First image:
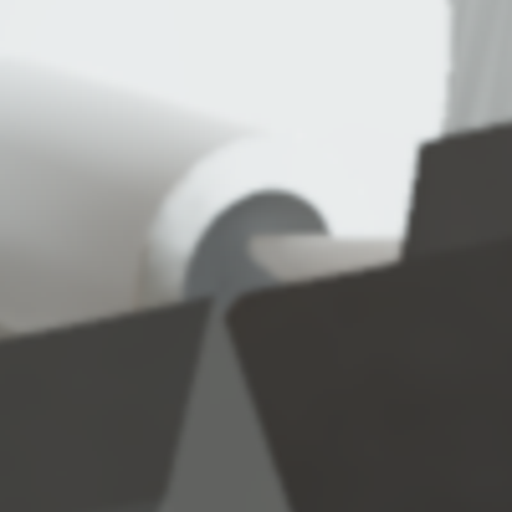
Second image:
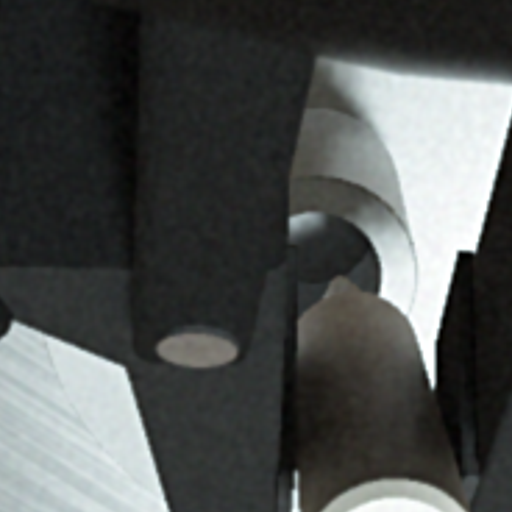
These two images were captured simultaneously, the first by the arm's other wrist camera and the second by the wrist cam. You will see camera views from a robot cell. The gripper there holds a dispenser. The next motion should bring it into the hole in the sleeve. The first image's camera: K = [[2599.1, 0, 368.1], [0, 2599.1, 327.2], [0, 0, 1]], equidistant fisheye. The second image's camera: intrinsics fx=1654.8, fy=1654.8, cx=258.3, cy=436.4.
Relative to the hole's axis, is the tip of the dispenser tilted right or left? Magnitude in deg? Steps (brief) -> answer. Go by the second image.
Tip at [340, 284]
50 mm back along its center line: [376, 480]
If it were straight, that would be at [354, 479]
The difference has a component of 22.1 px right
At about 13.05 px/mm, that's 22.1 / 13.05 = 1.7 mm
Its rear end leans asin(1.7 / 50) = 2° that way, so its tip points left
=> 2° left

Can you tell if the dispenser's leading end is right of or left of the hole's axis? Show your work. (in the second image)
Tip at [340, 284], hole at [315, 278]
Gap along the axis ≈ 0.2 mm
Pushed straight in, it lands at [340, 284]
Its miss has a component of 24.7 px right
Scale that way ≈ 9.56 px/mm
Offset = 24.7 / 9.56 = 2.6 mm
=> right
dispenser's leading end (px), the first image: [259, 247]
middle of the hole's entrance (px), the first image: [261, 282]
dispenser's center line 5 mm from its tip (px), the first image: [300, 261]
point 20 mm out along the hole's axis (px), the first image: [439, 352]
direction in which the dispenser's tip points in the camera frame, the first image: [-0.61, -0.22, 0.76]
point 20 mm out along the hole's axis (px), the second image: [317, 341]
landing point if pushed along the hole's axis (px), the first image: [257, 247]
